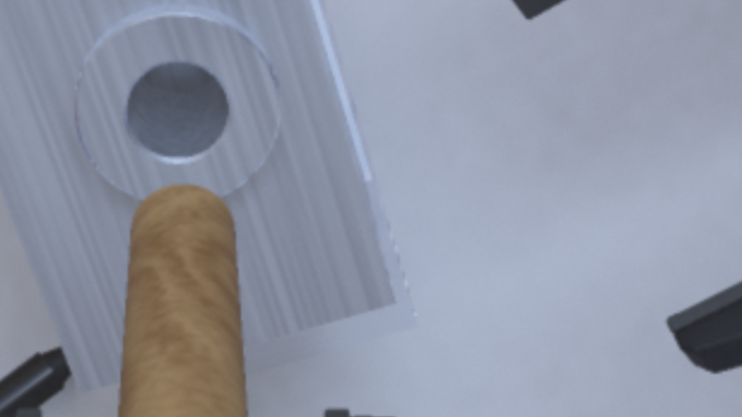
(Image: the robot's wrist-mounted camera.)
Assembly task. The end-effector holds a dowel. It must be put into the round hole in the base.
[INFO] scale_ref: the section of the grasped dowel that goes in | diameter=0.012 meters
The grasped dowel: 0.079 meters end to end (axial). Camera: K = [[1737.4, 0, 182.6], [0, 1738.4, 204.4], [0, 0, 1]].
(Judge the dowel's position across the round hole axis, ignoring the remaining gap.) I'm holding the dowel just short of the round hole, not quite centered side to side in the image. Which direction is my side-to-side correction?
Leftward.
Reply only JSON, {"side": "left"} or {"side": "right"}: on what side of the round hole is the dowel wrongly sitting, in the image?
{"side": "right"}
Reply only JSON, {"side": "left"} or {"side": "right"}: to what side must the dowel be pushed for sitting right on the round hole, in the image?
{"side": "left"}
